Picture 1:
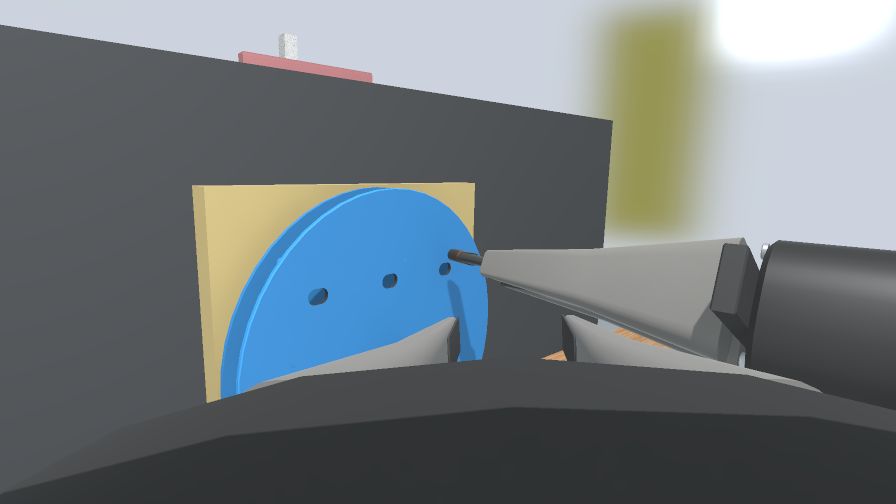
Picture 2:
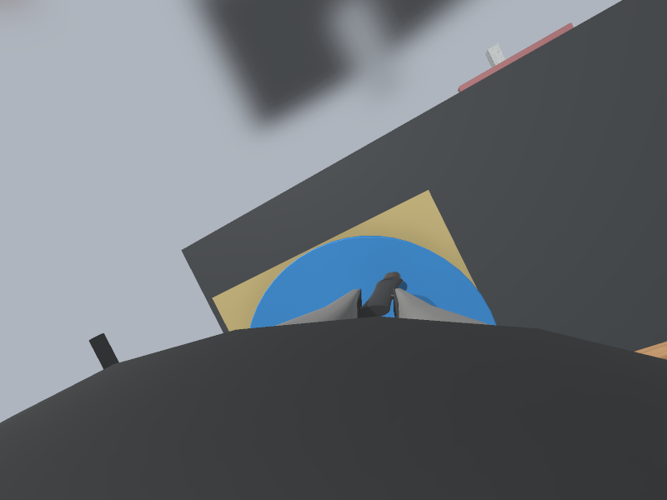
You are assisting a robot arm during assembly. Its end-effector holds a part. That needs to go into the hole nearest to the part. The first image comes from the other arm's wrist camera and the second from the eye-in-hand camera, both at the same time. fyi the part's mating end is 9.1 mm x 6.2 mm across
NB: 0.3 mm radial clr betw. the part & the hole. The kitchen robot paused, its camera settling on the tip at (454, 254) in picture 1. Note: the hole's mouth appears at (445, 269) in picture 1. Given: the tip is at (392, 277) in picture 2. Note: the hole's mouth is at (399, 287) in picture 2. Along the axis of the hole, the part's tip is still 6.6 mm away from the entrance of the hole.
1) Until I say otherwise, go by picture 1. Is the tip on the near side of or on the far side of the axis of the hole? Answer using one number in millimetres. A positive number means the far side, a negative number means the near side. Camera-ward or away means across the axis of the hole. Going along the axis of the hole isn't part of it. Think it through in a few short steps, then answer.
Picture 1: tip at (454, 254), hole at (445, 269)
Picture 2: tip at (392, 277), hole at (399, 287)
Let g be the gap along the axis, d the offset away from picture 1's camera, and s the offset downward in picture 1
s ≈ -8.2 mm
In picture 1 it looks 3.3 mm out along the axis: 0.77 g + 0.63 d + 0.01 s = 3.3
In picture 2 it looks -0.8 mm across the axis (right is positive): 0.97 d - 0.22 s = -0.8
Solving: g = 6.6 mm, d = -2.7 mm
=> -2.7
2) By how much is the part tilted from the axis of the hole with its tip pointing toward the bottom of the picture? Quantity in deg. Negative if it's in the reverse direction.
-3
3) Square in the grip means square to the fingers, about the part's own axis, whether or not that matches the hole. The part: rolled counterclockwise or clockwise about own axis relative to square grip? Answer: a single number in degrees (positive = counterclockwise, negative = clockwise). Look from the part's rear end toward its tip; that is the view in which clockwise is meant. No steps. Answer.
+13
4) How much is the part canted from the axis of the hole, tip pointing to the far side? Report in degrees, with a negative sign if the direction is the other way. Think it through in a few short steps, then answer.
If it were straight, the part would be seen about 51° from end-on
It's seen about 38° from end-on
Its rear end leans 51 - 38 = 13° to the near side, so its tip points to the far side
=> +13
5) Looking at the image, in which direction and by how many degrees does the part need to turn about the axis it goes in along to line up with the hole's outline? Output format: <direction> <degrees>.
counterclockwise 12
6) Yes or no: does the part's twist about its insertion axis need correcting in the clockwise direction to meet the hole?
No
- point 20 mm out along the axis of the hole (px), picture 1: (474, 274)
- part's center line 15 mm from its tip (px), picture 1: (472, 259)
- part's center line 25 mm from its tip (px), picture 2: (385, 289)
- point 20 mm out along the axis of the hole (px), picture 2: (402, 295)
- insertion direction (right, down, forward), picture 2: [0.10, -0.07, 0.99]
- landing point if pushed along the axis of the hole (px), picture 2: (392, 275)
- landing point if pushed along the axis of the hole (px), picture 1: (444, 253)
